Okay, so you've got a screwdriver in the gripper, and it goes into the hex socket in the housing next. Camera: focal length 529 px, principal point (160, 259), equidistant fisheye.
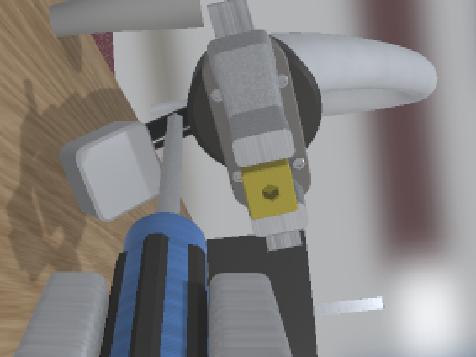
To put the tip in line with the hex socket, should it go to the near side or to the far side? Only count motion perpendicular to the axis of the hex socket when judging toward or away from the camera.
Far side

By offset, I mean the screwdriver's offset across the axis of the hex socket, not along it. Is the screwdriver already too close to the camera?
Yes

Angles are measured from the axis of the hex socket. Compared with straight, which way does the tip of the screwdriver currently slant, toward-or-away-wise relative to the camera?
Toward the camera

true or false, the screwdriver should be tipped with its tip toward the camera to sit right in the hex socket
false

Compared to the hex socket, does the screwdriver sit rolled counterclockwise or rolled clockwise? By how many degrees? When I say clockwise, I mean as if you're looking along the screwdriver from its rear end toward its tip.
Unclear from this view: probably between 39.0° clockwise and 11.0° clockwise. I'd look again from closer, or from another side.

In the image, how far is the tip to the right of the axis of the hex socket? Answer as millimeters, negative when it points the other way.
-25.4

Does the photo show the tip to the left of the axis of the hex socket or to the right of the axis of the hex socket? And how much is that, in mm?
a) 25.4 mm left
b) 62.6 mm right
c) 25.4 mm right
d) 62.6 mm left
a

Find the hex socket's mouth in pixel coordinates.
(270, 193)

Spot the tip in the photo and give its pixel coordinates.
(175, 120)

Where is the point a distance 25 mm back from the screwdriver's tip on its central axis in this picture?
(171, 165)

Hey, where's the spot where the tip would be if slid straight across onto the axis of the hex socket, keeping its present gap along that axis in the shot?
(270, 197)

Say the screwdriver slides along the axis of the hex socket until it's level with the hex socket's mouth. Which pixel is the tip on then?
(176, 117)
